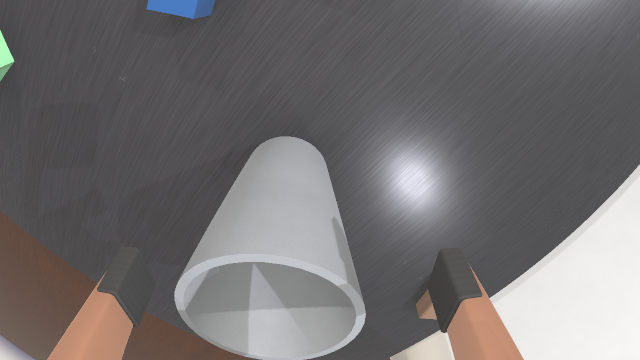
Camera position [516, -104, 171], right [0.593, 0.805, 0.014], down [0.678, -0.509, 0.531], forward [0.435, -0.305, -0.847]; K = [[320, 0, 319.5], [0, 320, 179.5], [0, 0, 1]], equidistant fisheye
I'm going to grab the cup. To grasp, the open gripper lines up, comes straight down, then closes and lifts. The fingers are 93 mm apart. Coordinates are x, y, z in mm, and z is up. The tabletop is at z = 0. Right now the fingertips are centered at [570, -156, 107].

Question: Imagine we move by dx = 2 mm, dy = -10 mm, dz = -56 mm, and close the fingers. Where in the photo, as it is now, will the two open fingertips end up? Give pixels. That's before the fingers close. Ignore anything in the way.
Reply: [184, 191] and [379, 190]

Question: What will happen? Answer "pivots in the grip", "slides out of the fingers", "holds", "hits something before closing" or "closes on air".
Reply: holds

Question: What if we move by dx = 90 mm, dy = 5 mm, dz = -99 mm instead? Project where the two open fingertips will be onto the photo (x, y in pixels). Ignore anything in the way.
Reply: [318, 231] and [447, 227]

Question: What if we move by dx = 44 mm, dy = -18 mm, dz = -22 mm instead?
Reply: [222, 300] and [420, 297]

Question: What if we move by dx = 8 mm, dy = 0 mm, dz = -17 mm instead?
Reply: [179, 246] and [427, 245]

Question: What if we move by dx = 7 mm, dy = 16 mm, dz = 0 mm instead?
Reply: [191, 262] and [482, 256]
